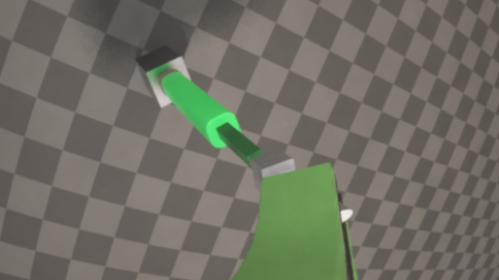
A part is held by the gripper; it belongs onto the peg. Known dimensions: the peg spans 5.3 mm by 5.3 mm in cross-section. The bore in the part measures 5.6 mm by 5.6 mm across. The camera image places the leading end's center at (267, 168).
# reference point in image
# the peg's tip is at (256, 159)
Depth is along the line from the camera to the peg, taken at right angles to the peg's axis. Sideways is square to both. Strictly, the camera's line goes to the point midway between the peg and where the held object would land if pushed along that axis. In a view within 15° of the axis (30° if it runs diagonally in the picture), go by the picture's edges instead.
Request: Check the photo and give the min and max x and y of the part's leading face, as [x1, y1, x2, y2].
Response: [249, 148, 285, 189]
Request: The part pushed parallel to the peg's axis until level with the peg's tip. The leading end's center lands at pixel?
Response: (256, 159)
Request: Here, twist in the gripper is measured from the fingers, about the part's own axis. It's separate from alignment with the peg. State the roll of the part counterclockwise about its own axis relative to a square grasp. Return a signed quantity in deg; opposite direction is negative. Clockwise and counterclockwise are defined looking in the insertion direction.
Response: -11
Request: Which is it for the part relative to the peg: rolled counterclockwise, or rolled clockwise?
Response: clockwise
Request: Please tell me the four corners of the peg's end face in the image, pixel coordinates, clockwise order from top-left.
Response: (246, 156), (261, 148), (266, 162), (252, 170)
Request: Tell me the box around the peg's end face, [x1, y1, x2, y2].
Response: [246, 148, 266, 170]
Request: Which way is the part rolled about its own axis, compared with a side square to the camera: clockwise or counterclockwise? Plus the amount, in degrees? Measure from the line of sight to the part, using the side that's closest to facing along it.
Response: 34° clockwise
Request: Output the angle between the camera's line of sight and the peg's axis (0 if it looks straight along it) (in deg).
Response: 35
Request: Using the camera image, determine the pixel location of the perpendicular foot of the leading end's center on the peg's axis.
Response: (267, 168)
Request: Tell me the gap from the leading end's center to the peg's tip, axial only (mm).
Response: 8
